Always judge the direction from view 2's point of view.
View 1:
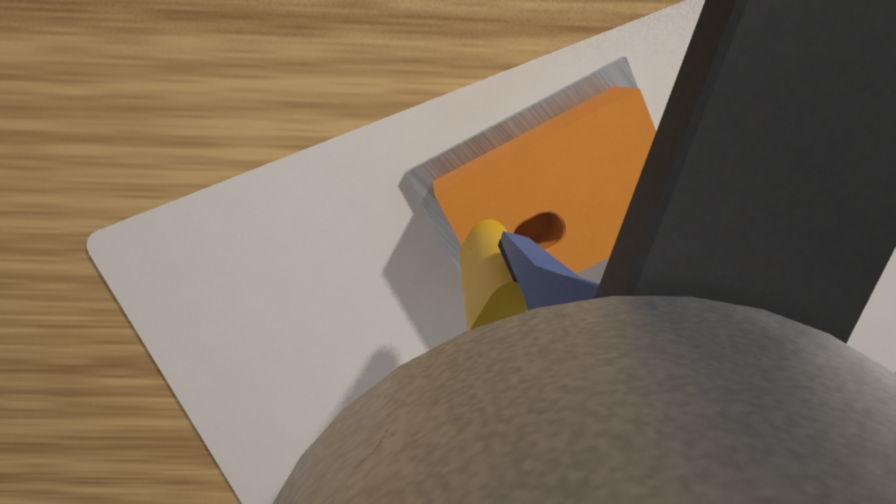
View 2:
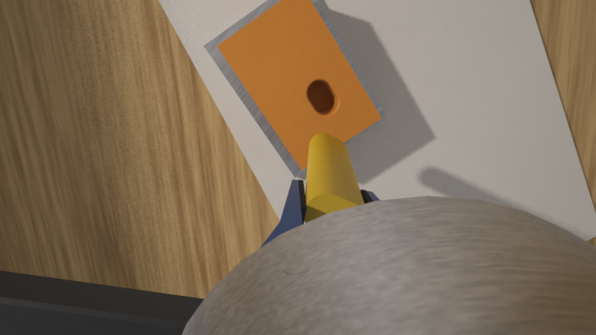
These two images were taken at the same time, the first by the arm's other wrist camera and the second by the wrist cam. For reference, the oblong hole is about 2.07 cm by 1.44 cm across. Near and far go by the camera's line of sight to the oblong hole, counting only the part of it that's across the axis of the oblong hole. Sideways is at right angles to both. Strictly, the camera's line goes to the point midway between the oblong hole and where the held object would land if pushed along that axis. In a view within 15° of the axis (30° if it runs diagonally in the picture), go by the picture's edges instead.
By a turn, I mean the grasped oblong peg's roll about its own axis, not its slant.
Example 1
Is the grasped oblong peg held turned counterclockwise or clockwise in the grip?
clockwise
